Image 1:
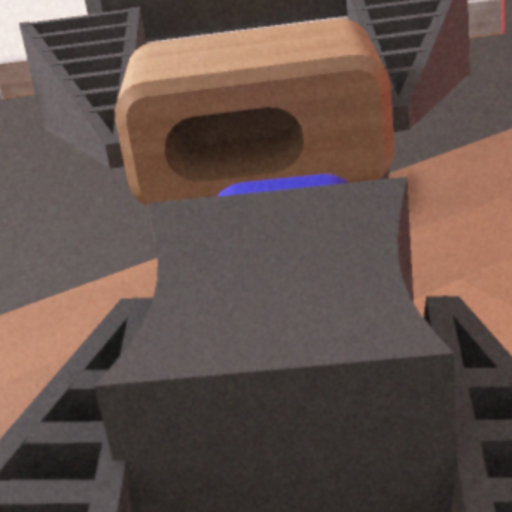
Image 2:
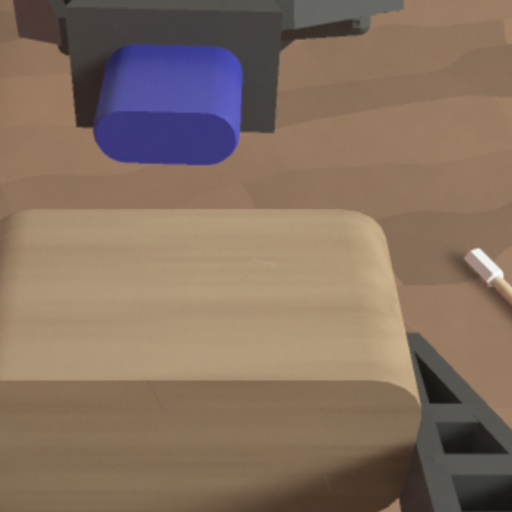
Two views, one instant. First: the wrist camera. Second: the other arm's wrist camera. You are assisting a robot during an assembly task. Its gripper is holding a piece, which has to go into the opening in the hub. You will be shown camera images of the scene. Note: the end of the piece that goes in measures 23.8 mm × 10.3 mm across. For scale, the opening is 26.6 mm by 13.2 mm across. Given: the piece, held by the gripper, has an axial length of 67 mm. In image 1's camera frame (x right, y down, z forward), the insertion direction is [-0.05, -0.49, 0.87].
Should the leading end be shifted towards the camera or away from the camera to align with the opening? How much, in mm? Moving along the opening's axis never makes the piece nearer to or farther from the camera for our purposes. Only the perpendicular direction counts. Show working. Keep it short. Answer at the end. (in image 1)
Image 1: leading end at [285, 206], opening at [234, 145]
Image 2: leading end at [165, 138], opening at [219, 278]
Let g be the gap along the axis, d the offset away from image 1's camera, and s the offset to the right in image 1
s ≈ 8.0 mm
In image 1 it looks 10.0 mm out along the axis: 0.33 g + 0.94 d - 0.06 s = 10.0
In image 2 it looks 22.7 mm out along the axis: 0.67 g - 0.75 d = 22.7
Solving: g = 33.3 mm, d = -0.5 mm
Answer: 0.5 mm away
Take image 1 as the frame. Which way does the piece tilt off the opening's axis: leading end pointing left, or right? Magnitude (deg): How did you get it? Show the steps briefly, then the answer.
Leading end at [285, 206]
50 mm back along its center line: [285, 375]
If it were straight, that would be at [308, 367]
The difference has a component of 23.6 px left
At about 8.34 px/mm, that's 23.6 / 8.34 = 2.8 mm
Its rear end leans asin(2.8 / 50) = 3° that way, so its leading end points right
Answer: 3 degrees right
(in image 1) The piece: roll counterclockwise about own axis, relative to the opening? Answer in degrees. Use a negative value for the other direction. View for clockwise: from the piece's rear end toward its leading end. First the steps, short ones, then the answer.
Across its leading end, its midline runs from [217, 213] to [354, 199]
Matched to the opening, that would run from [217, 213] to [354, 199]
So it's rolled about 0°
Answer: 0
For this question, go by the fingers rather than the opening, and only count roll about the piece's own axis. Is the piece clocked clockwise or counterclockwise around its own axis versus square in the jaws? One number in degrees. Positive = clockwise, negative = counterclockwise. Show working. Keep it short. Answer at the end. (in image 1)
Across its leading end, its midline runs from [217, 213] to [354, 199]
Square in the fingers, that would run from [216, 207] to [354, 206]
So it's rolled about 6° counterclockwise
Answer: -6
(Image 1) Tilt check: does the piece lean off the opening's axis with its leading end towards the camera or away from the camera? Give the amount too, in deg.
1 degree towards
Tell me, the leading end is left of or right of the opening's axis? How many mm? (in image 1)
8.0 mm right
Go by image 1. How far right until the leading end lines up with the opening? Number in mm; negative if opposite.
-8.0
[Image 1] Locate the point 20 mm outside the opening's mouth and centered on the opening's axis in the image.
[235, 183]
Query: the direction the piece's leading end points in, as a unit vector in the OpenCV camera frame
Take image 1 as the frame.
[0.00, -0.51, 0.86]
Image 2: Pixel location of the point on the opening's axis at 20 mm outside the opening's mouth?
[217, 190]
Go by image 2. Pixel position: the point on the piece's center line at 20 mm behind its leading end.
[173, 74]
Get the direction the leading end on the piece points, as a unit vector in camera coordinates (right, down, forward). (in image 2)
[-0.06, 0.72, -0.69]
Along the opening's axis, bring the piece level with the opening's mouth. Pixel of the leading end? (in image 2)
[162, 277]
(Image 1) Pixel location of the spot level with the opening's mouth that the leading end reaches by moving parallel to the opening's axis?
[275, 138]
